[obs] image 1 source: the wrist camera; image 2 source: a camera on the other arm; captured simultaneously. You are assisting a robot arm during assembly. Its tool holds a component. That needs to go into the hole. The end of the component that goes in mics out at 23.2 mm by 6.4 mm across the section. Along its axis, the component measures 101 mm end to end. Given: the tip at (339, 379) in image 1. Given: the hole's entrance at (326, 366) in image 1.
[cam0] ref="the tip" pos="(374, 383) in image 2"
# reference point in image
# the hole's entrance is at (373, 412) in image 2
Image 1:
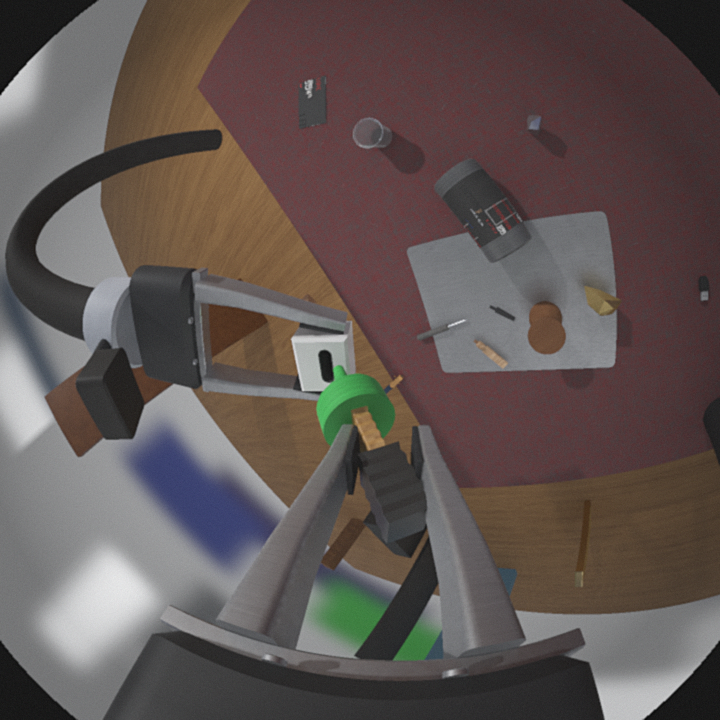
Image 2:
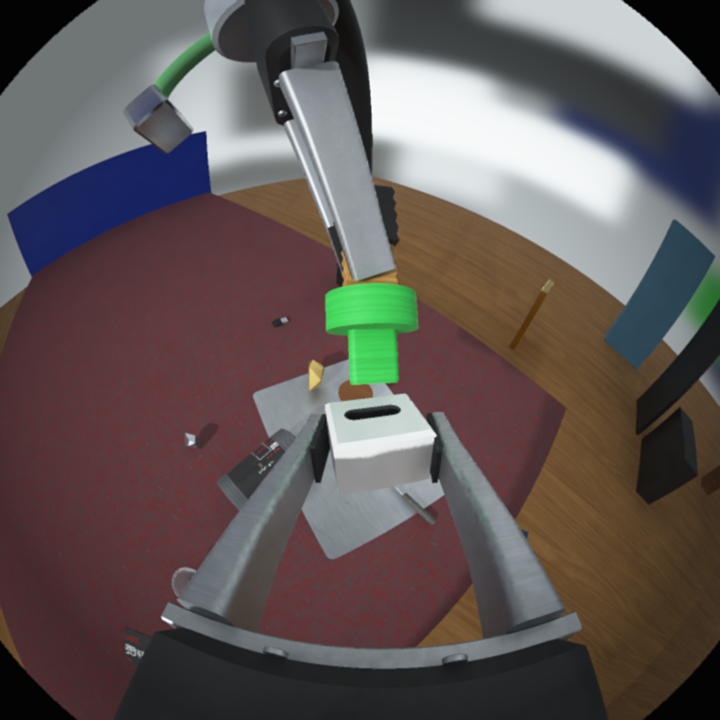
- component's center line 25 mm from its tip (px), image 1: (351, 405)
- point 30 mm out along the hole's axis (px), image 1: (316, 395)
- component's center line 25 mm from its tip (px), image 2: (372, 329)
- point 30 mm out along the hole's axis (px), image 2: (372, 348)
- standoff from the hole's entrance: 9 mm
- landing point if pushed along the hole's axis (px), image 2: (374, 400)
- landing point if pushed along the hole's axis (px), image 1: (341, 371)
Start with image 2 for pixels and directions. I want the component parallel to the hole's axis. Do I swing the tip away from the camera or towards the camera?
away
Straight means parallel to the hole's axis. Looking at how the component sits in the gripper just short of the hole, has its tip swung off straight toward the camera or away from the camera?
Its tip has swung 23° toward the camera.
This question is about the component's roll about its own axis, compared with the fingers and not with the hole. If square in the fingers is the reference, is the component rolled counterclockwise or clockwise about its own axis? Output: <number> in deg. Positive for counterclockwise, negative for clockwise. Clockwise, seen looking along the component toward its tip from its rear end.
-1
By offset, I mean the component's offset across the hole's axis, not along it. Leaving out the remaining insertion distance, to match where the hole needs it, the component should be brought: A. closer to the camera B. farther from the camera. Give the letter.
A
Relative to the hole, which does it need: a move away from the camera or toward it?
toward
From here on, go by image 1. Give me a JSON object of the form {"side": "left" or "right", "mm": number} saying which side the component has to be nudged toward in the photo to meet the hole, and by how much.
{"side": "left", "mm": 10}
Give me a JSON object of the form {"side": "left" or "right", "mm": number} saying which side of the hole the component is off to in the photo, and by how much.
{"side": "right", "mm": 10}
